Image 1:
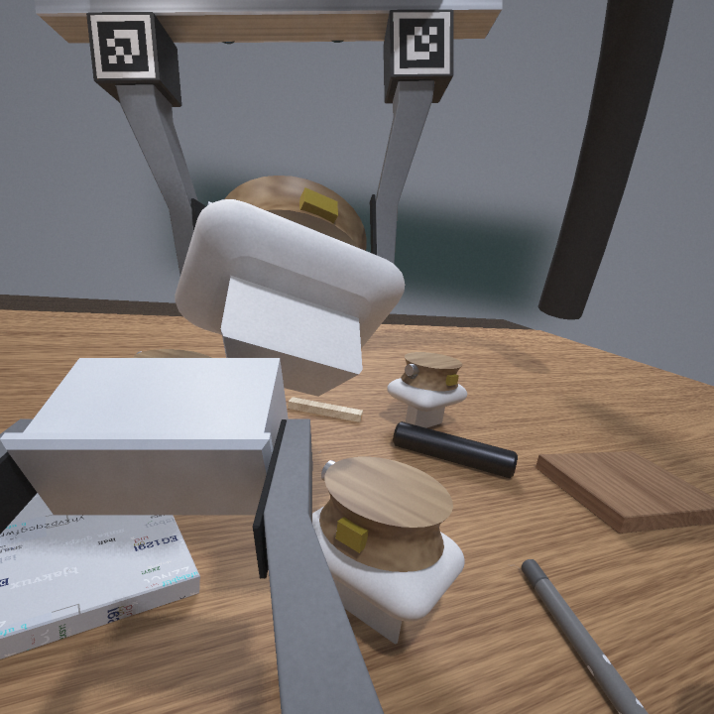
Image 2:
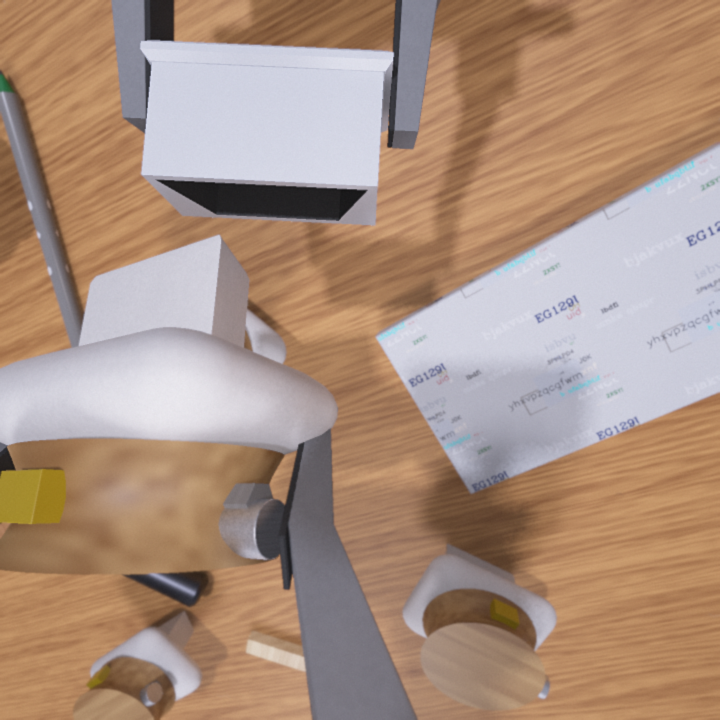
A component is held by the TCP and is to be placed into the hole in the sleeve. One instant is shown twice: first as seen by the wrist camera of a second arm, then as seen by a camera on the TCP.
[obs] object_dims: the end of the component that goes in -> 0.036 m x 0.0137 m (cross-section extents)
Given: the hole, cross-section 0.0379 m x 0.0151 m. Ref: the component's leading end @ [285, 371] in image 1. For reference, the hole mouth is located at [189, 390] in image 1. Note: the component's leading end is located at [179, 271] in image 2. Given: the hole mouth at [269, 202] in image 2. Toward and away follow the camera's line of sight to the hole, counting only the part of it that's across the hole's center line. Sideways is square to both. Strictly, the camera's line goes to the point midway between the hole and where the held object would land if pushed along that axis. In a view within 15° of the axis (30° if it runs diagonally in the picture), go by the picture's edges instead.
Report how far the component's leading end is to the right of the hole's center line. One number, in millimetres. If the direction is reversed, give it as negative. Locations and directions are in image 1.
19.3
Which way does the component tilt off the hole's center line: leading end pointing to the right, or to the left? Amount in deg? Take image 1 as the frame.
7 deg right
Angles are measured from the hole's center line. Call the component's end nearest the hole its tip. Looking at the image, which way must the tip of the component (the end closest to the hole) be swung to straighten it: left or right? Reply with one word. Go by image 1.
left
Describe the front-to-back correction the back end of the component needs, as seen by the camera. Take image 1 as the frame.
Leaning away from the camera
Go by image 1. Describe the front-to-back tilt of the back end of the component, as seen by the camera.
Leaning toward the camera
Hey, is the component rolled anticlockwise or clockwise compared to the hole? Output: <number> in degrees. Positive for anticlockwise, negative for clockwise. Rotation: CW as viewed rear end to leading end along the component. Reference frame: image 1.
28
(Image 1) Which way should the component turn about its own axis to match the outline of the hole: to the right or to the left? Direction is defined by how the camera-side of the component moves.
left
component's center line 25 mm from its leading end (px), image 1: [289, 301]
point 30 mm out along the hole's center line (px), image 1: [221, 314]
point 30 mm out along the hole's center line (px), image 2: [258, 357]
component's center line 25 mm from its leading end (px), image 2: [164, 392]
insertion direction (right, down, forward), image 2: [0.06, -1.00, 0.08]
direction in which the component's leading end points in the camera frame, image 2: [0.01, -0.96, 0.28]
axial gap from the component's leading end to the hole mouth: 13.0 mm
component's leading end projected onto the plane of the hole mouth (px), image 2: [185, 209]
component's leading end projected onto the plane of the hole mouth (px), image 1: [278, 409]
